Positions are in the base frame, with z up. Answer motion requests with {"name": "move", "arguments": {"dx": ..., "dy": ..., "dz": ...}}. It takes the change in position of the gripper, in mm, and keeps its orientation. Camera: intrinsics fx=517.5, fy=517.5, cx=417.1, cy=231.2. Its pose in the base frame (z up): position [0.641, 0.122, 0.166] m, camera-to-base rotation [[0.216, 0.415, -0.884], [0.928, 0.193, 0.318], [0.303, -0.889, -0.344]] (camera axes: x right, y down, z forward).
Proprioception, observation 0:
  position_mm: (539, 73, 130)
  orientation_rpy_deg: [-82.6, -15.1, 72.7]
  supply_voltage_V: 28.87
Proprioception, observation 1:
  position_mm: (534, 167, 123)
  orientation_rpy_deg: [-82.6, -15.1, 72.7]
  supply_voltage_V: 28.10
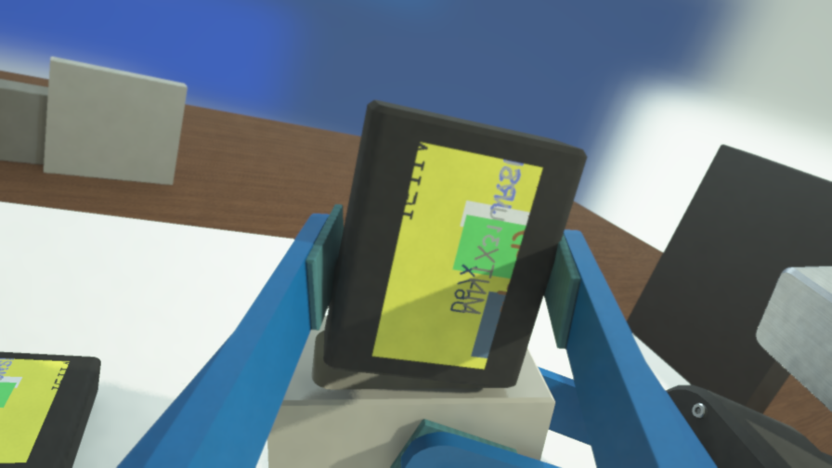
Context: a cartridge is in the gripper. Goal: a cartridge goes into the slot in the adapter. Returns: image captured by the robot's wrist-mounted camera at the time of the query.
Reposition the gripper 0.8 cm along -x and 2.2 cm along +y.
{"name": "move", "arguments": {"dx": -8, "dy": 22, "dz": 0}}

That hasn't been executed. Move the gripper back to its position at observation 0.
{"name": "move", "arguments": {"dx": 5, "dy": -94, "dz": 7}}
